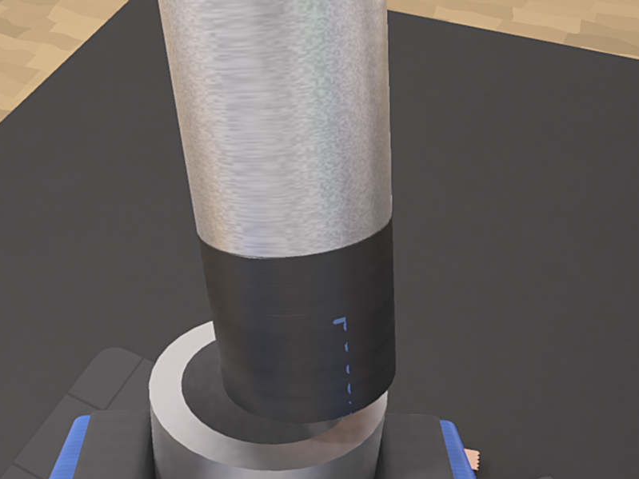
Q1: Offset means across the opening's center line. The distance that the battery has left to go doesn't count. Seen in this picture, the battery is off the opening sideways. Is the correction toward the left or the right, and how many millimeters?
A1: Toward the left, 4.8 mm
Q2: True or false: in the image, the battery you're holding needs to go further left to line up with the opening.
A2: True
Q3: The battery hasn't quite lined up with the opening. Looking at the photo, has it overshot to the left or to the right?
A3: It has overshot to the right.
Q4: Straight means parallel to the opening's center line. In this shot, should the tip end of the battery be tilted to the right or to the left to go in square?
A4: It should be tilted to the left.
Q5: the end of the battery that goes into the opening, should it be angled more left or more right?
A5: left
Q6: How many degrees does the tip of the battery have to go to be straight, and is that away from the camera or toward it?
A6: 4°, away from the camera
